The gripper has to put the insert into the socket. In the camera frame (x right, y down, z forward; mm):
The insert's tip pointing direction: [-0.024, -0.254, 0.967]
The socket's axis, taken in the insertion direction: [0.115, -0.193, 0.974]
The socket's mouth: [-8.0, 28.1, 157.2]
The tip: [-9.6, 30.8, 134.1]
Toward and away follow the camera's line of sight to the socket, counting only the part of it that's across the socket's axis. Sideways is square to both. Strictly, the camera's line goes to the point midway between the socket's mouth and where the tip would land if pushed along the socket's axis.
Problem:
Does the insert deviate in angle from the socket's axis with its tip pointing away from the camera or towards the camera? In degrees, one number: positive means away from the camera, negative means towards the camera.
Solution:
0
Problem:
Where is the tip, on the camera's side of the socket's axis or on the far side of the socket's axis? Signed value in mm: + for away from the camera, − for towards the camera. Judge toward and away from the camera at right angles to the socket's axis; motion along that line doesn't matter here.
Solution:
-2.1
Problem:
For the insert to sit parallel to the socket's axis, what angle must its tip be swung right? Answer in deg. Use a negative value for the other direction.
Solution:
+9
